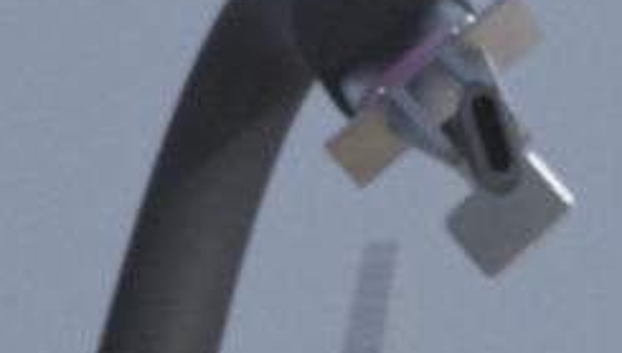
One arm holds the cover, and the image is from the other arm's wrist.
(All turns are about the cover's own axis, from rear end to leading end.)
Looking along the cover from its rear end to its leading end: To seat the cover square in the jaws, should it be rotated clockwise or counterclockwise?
clockwise
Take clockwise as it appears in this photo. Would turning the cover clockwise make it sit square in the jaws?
no
